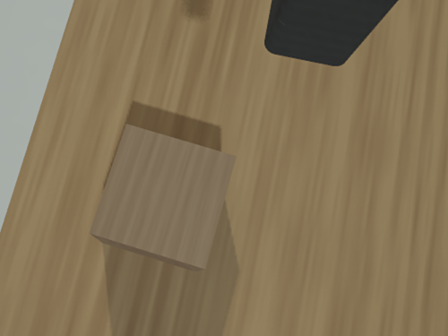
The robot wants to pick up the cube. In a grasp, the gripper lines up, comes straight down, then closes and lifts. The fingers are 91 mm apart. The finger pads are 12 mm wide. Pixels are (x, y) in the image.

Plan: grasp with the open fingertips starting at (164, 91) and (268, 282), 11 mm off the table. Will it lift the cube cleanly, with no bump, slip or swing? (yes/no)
no
